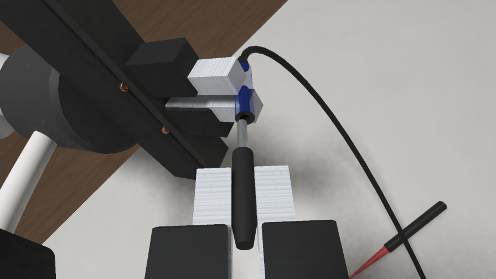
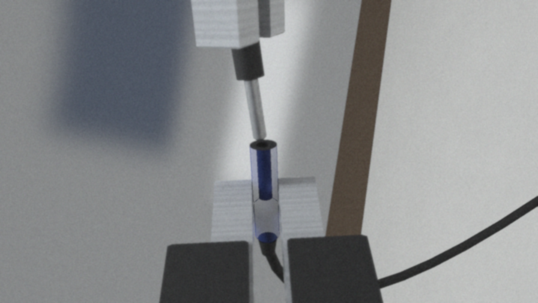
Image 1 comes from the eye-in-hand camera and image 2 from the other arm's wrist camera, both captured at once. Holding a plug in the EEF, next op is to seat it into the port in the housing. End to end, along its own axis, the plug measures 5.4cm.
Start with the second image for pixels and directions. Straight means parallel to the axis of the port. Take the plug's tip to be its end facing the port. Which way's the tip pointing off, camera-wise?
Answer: Toward the camera.
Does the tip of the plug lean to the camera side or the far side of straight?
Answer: It leans to the camera side, by 2°.
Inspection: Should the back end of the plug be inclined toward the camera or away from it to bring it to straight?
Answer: The back end should be inclined 2° toward the camera.
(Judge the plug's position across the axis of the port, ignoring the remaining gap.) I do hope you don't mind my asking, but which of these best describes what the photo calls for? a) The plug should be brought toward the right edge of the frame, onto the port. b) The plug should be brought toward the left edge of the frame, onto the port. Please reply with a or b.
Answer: a
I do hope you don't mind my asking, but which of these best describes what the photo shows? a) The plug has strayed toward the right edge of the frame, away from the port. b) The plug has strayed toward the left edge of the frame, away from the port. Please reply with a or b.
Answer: b
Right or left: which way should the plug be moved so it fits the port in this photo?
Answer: right
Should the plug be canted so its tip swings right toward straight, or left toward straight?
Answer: Left
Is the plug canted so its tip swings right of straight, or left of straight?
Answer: Right
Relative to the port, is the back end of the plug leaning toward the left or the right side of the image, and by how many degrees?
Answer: Toward the left side, 6 degrees
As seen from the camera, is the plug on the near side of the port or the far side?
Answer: near
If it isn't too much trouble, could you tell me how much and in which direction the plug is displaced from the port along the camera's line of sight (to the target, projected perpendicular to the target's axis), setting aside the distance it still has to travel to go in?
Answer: 1.1 mm toward the camera
